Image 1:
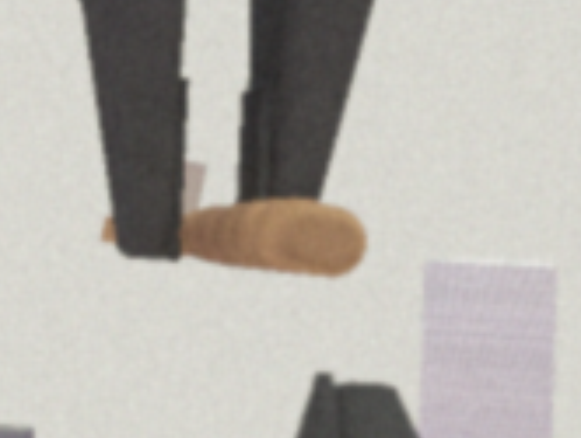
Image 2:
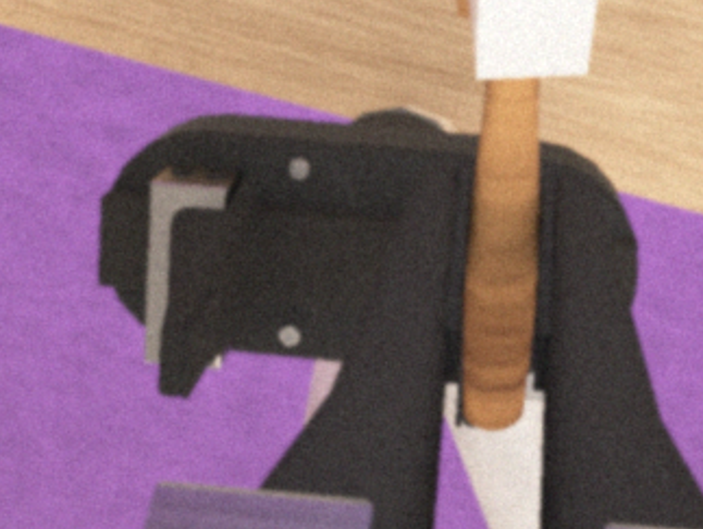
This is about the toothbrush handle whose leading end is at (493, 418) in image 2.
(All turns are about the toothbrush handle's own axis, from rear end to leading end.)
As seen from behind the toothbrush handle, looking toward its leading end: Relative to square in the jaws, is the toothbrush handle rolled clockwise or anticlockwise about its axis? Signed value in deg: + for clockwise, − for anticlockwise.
-8
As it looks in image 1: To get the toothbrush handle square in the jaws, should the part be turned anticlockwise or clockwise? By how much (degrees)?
anticlockwise, 8 degrees
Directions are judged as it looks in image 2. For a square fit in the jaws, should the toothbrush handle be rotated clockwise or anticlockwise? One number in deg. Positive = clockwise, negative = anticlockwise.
+8
